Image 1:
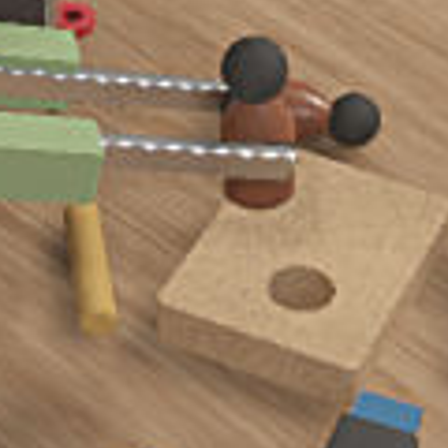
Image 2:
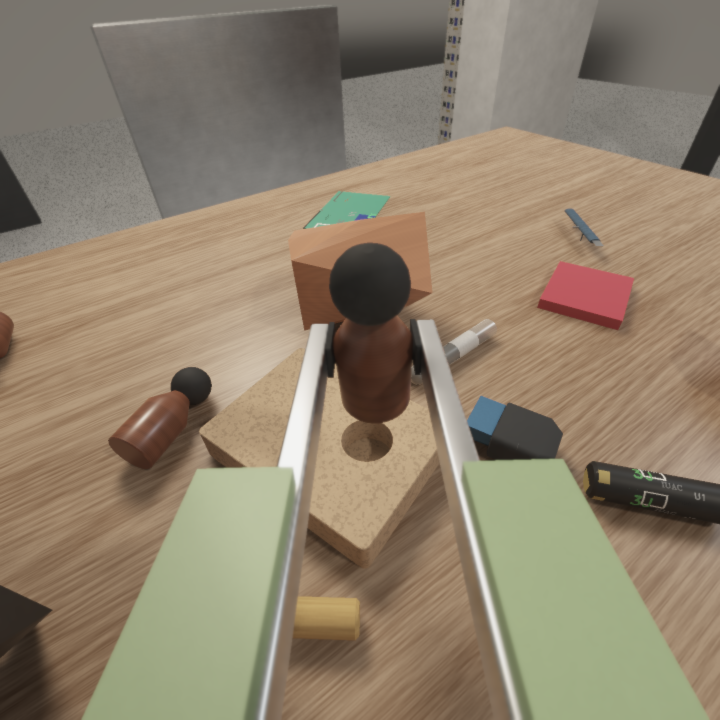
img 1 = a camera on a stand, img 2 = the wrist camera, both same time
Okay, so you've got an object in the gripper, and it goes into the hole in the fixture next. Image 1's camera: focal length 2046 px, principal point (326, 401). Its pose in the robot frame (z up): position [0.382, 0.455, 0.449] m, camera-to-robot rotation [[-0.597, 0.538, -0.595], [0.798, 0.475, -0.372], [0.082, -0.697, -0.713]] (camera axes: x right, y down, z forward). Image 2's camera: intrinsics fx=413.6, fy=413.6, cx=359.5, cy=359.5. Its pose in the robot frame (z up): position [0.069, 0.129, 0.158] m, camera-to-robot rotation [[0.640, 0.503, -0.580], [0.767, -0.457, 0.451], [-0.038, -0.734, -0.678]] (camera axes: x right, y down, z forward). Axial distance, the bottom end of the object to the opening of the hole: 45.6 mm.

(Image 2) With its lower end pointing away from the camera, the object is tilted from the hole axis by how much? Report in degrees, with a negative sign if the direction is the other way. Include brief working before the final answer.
If it were straight, the object would be seen about 42° from end-on
It's seen about 37° from end-on
Its top leans 42 - 37 = 5° closer to the camera, so its lower end points farther from the camera
Answer: 5
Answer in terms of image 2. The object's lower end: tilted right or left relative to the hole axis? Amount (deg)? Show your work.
Lower end at (375, 395)
50 mm back along its center line: (368, 258)
If it were straight, that would be at (372, 248)
The difference has a component of 4.8 px left
At about 4.42 px/mm, that's 4.8 / 4.42 = 1.1 mm
Its top leans asin(1.1 / 50) = 1° that way, so its lower end points right
Answer: right, 1 degree
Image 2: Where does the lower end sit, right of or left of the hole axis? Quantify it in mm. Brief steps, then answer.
Lower end at (375, 395), hole at (367, 439)
Gap along the axis ≈ 45.6 mm
Pushed straight in, it lands at (377, 475)
Its miss has a component of 8.9 px right
Scale that way ≈ 2.49 px/mm
Offset = 8.9 / 2.49 = 3.6 mm
Answer: right, 3.6 mm
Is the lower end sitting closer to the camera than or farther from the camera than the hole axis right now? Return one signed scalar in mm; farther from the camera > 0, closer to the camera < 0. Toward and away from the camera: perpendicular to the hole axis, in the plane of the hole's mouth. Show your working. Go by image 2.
Image 2: lower end at (375, 395), hole at (367, 439)
Image 1: lower end at (259, 188), hole at (301, 288)
Let g be the gap along the axis, d the offset away from image 2's camera, and s the offset to the right in image 2
s ≈ 3.6 mm
In image 2 it looks 13.3 mm out along the axis: 0.59 g + 0.81 d - 0.01 s = 13.3
In image 1 it looks -15.2 mm across the axis (right is positive): 0.96 d + 0.29 s = -15.2
Solving: g = 45.8 mm, d = -16.9 mm
Answer: -16.9
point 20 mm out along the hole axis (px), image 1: (305, 240)
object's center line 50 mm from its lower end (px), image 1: (253, 48)
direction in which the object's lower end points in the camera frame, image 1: [0.00, 0.70, 0.71]
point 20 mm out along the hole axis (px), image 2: (365, 408)
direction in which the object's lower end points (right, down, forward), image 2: [0.06, 0.67, 0.74]
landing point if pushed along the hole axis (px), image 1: (250, 301)
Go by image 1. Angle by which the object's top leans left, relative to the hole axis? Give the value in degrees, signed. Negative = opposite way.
5
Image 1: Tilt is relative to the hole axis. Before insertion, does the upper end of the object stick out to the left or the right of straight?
left
